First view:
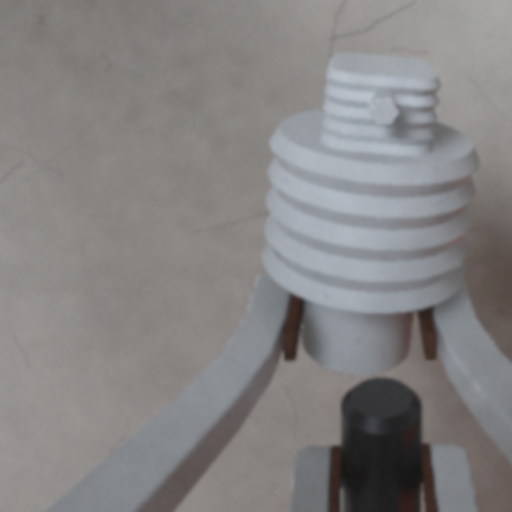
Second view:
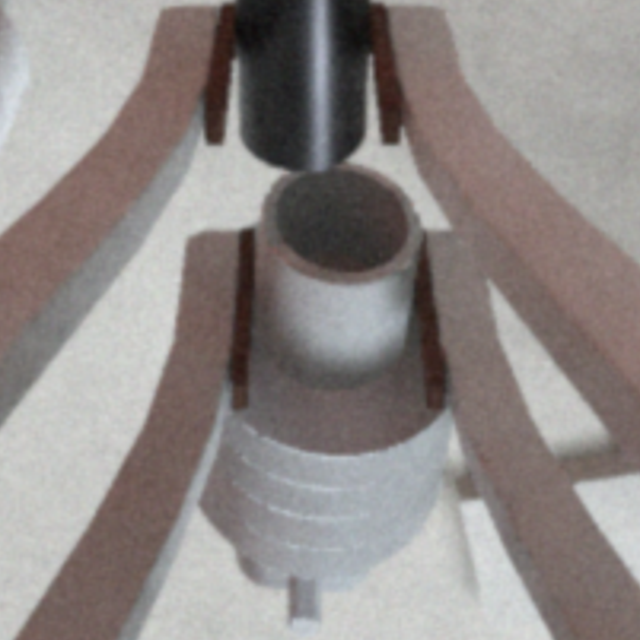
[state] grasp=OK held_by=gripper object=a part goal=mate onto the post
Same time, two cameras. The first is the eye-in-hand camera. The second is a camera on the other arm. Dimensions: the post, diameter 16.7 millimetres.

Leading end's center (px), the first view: (355, 341)
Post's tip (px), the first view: (381, 396)
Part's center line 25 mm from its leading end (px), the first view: (367, 223)
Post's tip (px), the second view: (302, 136)
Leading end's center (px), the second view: (341, 217)
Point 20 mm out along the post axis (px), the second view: (302, 251)
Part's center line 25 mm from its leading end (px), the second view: (322, 354)
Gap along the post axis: 12.9 mm
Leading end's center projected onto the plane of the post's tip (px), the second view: (342, 141)
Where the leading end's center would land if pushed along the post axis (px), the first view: (355, 399)
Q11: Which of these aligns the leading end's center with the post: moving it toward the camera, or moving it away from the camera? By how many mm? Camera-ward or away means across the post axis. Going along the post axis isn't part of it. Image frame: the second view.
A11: Away, 0.8 mm
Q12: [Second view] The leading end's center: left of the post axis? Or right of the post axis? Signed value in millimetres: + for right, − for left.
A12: 5.2
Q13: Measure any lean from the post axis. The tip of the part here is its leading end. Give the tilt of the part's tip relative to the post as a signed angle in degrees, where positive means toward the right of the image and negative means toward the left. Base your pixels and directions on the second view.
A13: +5°
